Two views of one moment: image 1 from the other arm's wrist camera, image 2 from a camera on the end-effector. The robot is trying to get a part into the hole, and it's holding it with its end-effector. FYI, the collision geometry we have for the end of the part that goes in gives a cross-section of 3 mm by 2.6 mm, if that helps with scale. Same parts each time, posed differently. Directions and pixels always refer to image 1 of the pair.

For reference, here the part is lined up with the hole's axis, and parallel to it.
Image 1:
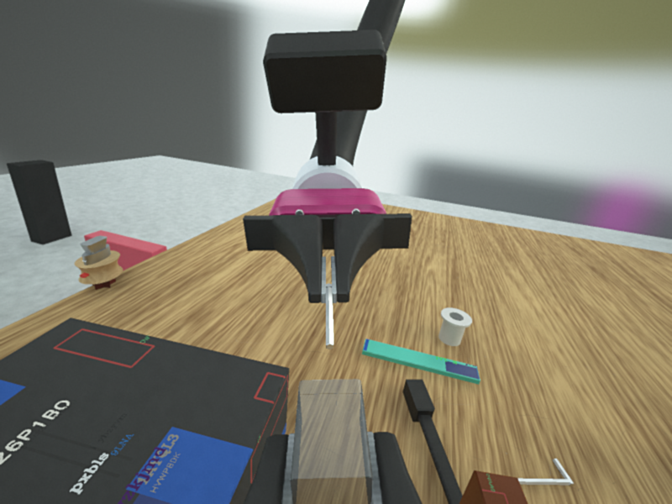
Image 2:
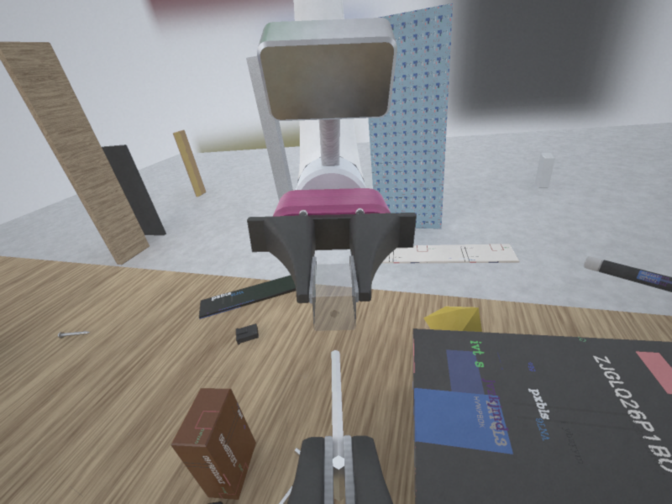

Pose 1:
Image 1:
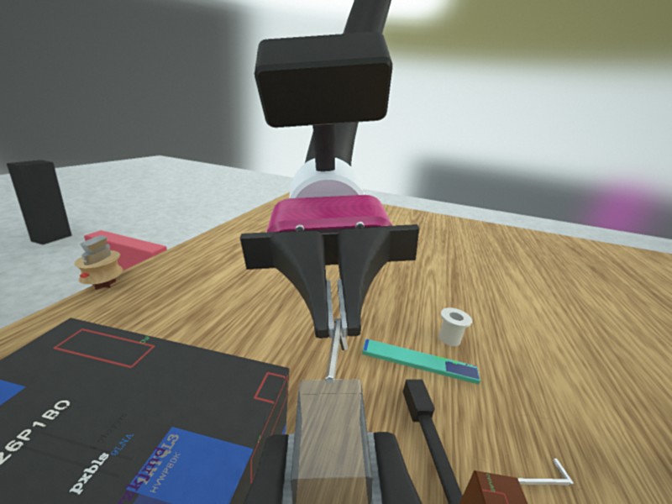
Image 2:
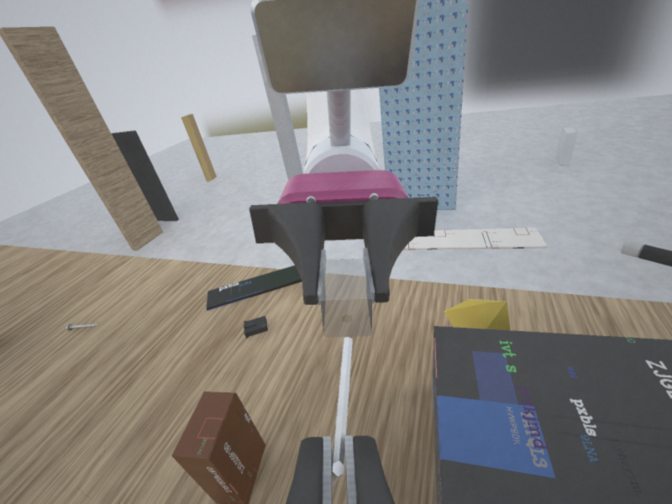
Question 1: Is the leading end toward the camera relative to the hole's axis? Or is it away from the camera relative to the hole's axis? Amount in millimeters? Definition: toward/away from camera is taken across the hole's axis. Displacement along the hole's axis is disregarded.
1 mm away
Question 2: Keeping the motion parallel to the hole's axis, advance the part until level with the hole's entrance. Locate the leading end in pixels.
(330, 403)
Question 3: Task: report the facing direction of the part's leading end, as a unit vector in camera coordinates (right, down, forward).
[-0.09, 0.27, -0.96]
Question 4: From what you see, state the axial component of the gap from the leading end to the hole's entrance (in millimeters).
8

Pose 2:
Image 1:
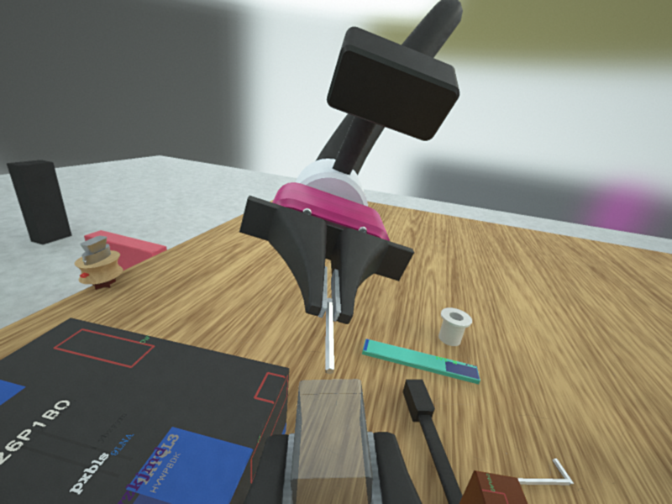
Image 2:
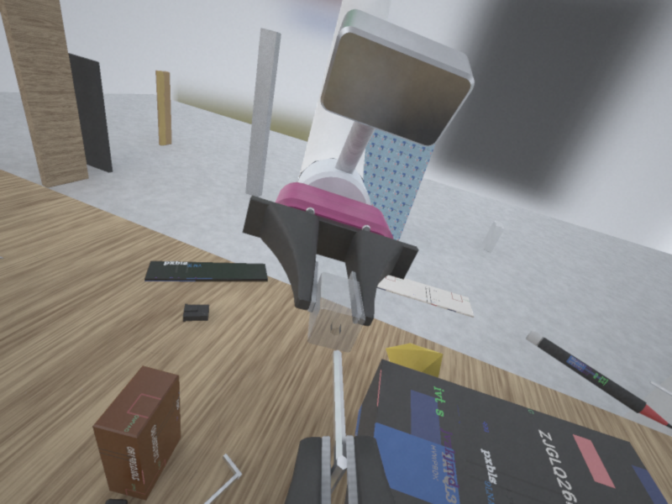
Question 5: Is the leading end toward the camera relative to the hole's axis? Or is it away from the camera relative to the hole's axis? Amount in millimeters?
0 mm
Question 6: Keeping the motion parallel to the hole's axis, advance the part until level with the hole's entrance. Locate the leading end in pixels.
(330, 400)
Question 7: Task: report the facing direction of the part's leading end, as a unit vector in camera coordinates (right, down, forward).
[0.02, 0.45, -0.89]
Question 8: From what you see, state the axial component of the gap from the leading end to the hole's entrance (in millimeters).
10
